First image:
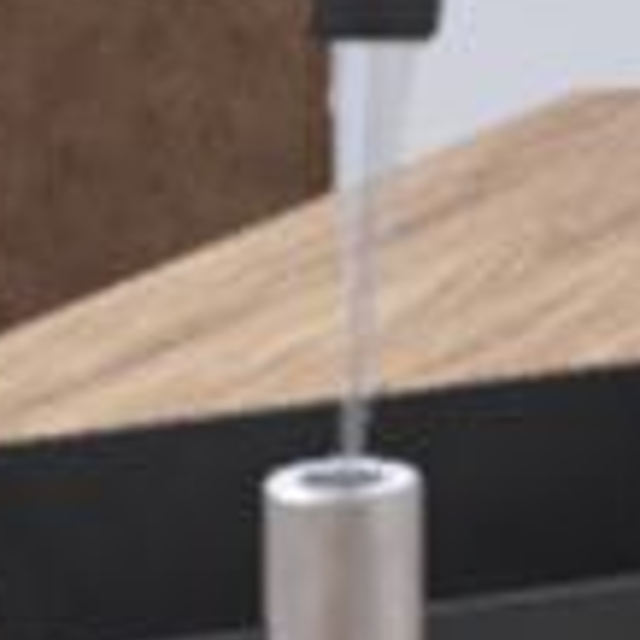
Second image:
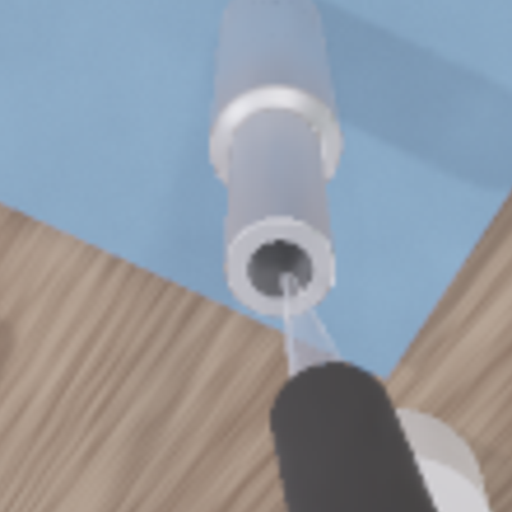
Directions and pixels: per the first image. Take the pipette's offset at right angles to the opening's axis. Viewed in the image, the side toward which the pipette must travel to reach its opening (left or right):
Left

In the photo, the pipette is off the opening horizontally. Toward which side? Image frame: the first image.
The right side

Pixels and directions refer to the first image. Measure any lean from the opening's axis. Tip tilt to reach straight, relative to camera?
8° away from the camera.

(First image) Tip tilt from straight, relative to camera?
8° toward the camera.

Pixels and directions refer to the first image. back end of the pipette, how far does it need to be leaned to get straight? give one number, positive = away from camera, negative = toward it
-8°

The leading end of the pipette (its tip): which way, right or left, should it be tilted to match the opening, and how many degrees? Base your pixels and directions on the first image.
Right, 4°

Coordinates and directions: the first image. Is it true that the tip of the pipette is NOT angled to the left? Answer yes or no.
no

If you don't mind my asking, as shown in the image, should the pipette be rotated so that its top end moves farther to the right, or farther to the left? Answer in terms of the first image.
Its top end should move 4° farther to the left.
